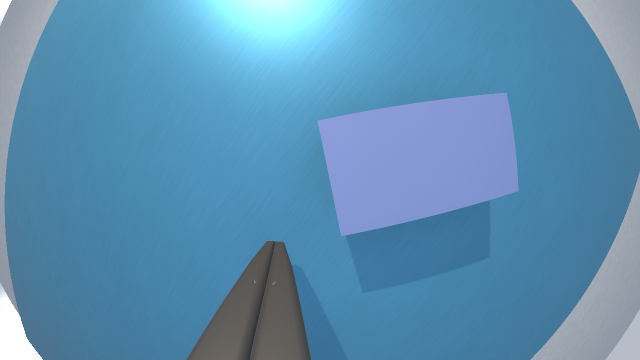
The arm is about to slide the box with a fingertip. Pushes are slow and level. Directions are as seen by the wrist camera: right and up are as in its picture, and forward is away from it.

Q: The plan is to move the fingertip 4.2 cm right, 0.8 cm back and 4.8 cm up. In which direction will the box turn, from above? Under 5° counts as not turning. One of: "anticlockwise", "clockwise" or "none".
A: clockwise
